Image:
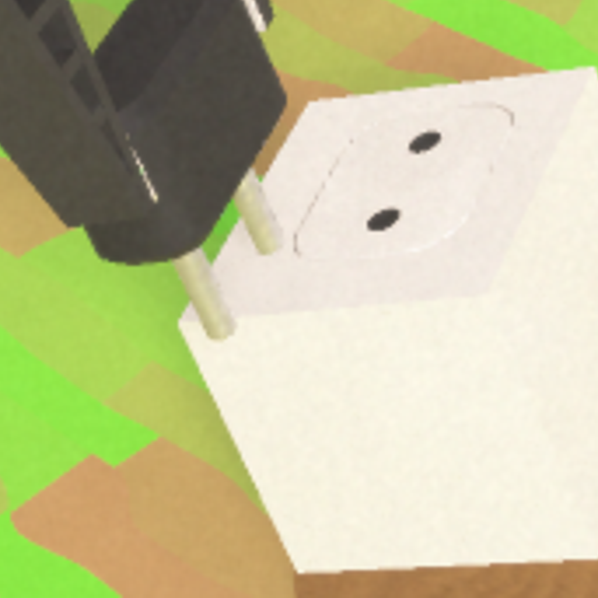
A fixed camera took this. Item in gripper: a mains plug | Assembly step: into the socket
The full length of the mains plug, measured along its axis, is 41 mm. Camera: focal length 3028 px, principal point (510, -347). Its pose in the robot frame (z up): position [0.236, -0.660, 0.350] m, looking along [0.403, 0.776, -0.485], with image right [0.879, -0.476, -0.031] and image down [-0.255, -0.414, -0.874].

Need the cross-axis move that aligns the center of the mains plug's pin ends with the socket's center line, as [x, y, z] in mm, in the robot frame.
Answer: [31.3, 21.6, 2.1]
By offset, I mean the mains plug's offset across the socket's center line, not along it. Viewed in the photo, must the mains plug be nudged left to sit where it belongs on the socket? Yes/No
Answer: No
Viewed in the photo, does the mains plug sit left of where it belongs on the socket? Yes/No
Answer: Yes
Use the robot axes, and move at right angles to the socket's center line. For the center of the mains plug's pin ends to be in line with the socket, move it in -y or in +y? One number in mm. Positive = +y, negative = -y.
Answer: 21.6
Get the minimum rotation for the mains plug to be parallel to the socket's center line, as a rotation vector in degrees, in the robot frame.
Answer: [2, 0, 0]
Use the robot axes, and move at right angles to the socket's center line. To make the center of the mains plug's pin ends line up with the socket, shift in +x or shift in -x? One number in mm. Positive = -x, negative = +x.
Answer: -31.3
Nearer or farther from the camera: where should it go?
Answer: farther
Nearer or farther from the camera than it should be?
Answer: nearer
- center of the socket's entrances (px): (404, 180)
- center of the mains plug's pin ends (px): (248, 289)
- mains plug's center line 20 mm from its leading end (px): (194, 173)
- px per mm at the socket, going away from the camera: 3.4
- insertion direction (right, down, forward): [0.34, 0.87, 0.37]
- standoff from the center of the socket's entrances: 10.4 mm
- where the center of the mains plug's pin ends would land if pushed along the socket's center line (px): (275, 348)
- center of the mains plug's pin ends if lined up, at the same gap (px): (380, 124)
